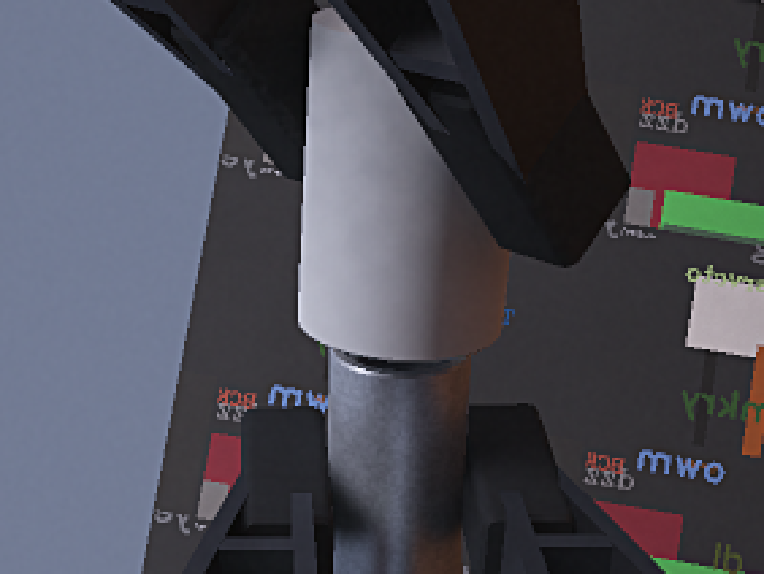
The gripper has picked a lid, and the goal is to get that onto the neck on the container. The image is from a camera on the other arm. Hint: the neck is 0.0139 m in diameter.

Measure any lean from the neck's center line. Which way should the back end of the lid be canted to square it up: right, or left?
It should be canted left.
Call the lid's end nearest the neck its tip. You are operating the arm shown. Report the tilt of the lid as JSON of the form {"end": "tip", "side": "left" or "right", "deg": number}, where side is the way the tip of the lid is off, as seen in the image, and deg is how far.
{"end": "tip", "side": "left", "deg": 2.1}
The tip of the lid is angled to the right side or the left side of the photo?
It is angled to the left side.
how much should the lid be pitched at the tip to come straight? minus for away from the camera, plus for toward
-1.6°
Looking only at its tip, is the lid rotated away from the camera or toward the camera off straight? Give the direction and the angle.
Toward the camera, 1.6°
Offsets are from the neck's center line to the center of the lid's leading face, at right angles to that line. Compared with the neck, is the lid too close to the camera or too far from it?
Too close
